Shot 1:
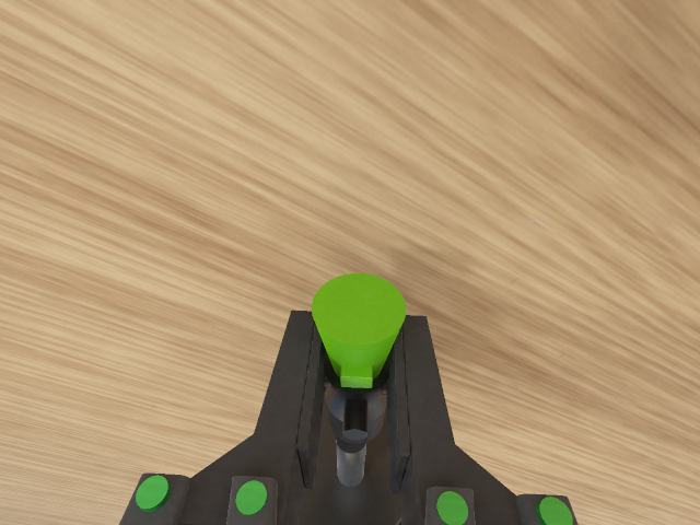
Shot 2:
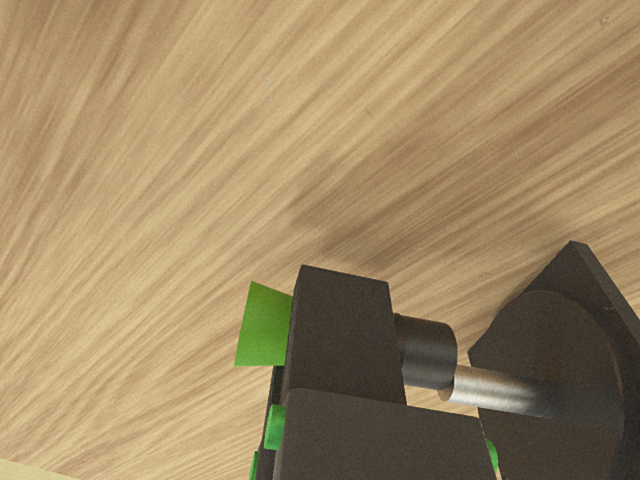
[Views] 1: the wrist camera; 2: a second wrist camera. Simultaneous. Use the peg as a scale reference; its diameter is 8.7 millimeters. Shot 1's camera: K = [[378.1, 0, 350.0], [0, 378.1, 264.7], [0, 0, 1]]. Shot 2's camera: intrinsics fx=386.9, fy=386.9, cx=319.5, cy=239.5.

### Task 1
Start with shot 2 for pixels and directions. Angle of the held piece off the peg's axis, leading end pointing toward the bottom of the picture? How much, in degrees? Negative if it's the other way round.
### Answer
-1
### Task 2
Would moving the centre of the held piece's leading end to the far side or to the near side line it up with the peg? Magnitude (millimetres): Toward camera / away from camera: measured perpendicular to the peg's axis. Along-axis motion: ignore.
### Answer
2 mm to the near side
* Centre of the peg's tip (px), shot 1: x=351, y=437
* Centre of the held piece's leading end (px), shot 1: x=356, y=416
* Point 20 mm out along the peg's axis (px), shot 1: x=352, y=401
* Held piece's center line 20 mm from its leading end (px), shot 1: x=357, y=379
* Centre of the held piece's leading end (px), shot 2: x=441, y=355
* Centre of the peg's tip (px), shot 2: x=444, y=381
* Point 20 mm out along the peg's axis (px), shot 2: x=362, y=367
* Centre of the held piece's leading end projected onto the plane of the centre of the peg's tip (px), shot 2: x=442, y=356
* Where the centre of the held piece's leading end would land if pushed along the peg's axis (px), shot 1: x=356, y=416
